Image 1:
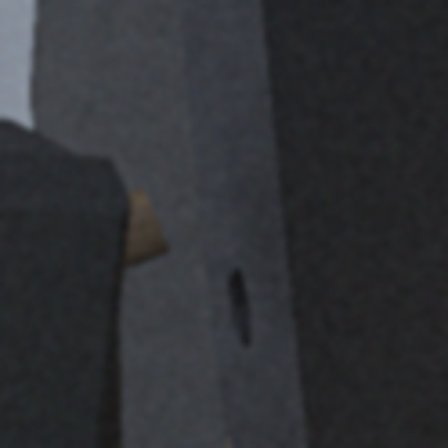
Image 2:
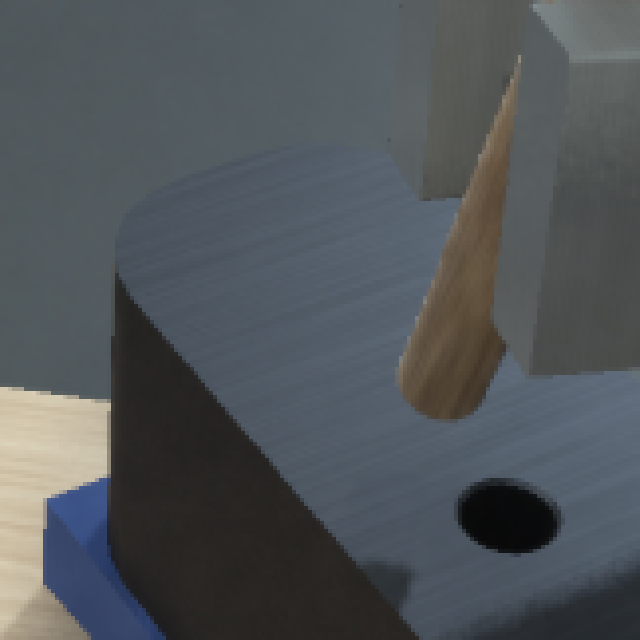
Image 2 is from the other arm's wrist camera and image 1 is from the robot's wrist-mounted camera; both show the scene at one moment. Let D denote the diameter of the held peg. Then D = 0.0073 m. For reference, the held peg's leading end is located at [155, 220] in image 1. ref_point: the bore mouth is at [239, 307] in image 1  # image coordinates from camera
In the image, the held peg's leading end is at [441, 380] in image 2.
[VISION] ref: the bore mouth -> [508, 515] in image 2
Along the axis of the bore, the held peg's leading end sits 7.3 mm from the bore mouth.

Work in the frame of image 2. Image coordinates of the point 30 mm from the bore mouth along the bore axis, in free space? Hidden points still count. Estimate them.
[579, 199]
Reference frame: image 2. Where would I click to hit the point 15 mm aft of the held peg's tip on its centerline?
[490, 267]
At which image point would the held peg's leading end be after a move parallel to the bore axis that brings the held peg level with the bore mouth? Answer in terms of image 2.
[429, 450]
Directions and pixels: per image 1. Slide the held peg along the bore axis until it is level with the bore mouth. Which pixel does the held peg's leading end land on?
[226, 214]
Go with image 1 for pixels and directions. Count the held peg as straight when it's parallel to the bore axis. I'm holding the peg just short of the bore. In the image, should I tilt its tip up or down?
Down
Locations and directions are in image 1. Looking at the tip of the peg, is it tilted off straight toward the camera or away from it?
Toward
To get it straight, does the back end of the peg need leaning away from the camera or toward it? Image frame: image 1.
Toward the camera
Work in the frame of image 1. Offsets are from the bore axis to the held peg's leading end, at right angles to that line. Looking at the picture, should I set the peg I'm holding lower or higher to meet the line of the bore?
lower
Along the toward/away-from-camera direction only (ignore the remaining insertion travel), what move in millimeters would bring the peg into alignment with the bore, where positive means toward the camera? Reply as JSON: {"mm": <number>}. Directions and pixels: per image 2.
{"mm": 6}
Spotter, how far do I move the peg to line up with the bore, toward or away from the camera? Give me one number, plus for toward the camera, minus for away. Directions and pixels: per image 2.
+6 mm
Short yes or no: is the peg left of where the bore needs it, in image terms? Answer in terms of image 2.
Yes
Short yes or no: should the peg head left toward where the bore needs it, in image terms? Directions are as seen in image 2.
No
